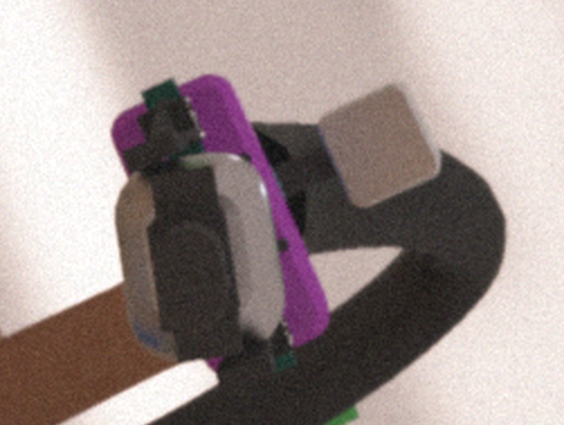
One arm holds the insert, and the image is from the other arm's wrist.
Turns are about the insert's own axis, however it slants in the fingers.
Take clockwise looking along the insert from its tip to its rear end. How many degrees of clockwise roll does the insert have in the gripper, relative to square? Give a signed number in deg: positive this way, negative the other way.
14.3
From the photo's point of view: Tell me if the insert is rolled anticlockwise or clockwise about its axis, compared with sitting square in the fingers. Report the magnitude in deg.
clockwise, 14.3°
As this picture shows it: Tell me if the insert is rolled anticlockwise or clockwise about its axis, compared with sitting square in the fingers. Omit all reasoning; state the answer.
clockwise
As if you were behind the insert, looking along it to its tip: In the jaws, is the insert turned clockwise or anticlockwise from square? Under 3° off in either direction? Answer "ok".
anticlockwise
